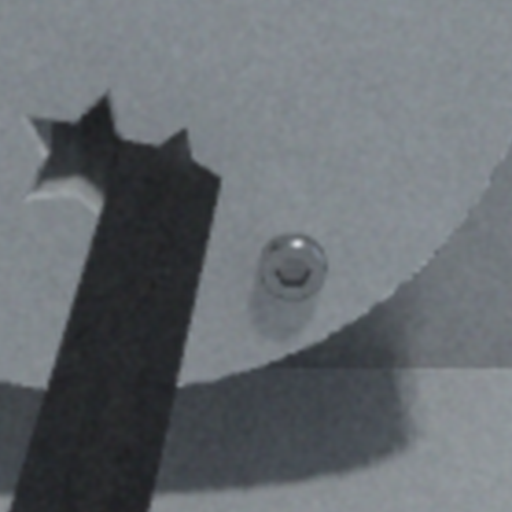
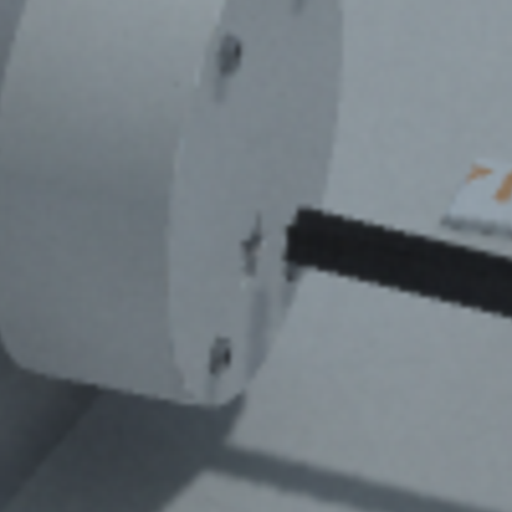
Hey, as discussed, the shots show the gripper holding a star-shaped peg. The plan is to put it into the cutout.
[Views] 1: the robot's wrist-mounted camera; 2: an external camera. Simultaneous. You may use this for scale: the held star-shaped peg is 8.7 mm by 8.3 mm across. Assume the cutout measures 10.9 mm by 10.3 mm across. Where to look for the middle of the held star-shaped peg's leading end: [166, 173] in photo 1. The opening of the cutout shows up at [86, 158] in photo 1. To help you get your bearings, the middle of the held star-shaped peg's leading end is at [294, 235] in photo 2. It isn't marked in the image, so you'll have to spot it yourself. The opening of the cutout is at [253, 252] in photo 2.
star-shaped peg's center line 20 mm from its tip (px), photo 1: [136, 288]
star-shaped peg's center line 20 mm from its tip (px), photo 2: [418, 266]
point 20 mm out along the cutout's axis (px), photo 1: [73, 270]
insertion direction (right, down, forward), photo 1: [-0.01, -0.32, 0.95]
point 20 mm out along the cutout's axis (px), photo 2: [383, 278]
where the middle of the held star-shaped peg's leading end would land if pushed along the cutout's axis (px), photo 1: [167, 153]

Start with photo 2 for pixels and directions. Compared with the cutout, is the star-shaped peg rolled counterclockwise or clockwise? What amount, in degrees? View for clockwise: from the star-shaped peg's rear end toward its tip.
3 degrees clockwise

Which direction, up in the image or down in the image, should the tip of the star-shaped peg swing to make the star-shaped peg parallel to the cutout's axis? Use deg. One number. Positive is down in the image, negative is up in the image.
3

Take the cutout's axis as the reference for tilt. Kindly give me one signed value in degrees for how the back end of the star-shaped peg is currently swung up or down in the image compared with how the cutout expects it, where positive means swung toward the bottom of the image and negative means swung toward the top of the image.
+3°
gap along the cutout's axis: 3.8 mm
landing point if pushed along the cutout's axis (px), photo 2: [269, 231]

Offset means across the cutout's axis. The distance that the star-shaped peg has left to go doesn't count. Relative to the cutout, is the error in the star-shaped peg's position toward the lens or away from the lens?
Away from the lens

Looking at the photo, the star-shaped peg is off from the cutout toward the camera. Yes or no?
No

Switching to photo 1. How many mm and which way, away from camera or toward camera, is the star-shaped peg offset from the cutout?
1.0 mm toward the camera.

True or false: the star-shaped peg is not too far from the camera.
True

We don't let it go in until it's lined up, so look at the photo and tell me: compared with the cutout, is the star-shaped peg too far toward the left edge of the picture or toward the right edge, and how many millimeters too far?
Toward the right edge, 6.6 mm
